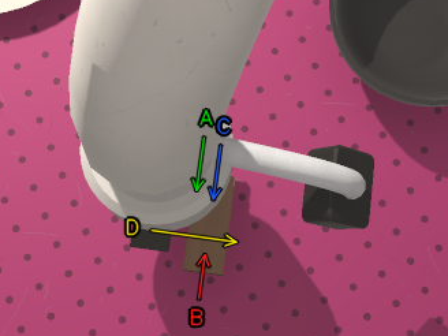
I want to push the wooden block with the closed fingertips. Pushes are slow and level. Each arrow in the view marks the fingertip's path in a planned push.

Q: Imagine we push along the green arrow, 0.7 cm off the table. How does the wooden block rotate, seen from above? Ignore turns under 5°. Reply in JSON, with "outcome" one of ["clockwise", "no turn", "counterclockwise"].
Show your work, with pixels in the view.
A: The push goes from [204, 137] to [196, 190].
In the view, it goes mostly down.
The center of mass is at [209, 224].
The push's line passes left of the center of mass.
Pushing down, left of the center of mass, turns it counterclockwise.
Answer: {"outcome": "counterclockwise"}
